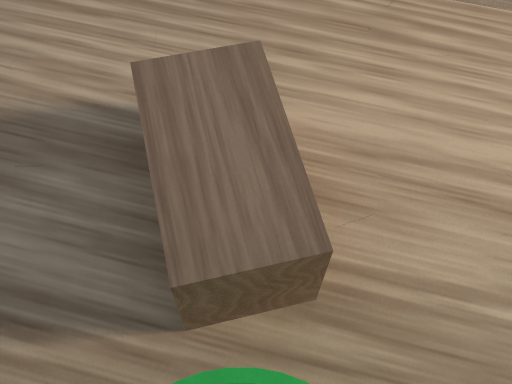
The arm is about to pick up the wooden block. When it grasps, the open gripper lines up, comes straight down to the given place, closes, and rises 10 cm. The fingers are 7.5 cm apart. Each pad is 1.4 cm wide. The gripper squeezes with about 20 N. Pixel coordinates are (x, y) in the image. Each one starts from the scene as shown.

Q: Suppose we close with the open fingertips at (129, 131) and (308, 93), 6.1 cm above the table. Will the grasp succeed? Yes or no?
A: No

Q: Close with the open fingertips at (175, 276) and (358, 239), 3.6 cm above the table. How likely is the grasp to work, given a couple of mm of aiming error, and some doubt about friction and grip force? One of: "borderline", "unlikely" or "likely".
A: borderline

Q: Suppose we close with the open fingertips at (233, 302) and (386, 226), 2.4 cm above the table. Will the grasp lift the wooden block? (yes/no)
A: no

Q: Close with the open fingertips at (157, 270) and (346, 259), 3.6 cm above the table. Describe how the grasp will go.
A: It's held firmly, and lifts cleanly.

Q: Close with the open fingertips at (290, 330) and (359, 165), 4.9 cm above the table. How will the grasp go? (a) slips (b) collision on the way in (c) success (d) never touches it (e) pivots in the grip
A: a

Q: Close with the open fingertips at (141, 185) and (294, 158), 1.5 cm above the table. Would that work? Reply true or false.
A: true
